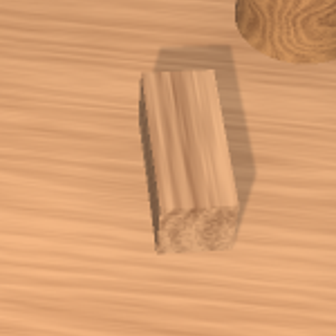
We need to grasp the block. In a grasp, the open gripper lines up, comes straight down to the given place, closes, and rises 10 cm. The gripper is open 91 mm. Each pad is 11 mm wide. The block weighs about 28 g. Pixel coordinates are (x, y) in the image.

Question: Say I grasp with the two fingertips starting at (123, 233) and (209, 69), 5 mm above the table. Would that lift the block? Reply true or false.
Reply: false
